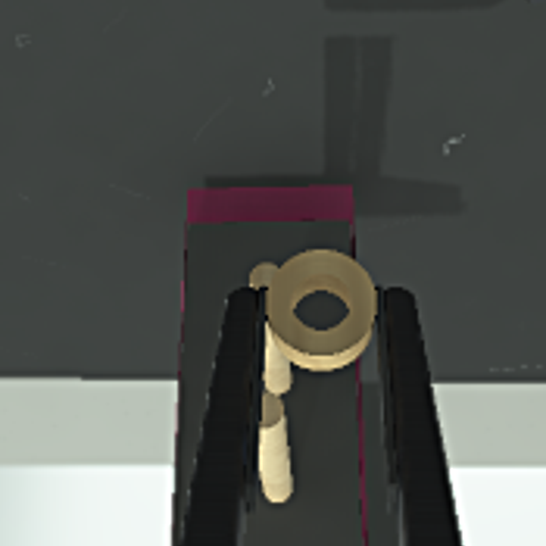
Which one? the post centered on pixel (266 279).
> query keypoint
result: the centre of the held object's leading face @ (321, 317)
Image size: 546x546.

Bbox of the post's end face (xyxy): [249, 263, 283, 295]
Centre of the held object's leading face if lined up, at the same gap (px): (264, 262)
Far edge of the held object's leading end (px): (317, 267)
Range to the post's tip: 19.4 cm
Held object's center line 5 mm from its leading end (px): (321, 306)

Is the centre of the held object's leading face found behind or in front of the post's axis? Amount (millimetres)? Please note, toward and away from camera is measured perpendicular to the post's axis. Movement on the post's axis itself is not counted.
10 mm in front

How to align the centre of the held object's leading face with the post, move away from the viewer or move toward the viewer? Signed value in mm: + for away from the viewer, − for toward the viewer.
10
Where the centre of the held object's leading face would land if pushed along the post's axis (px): (321, 332)
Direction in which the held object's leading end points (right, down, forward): [0.00, 0.55, 0.84]
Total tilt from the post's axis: 0°
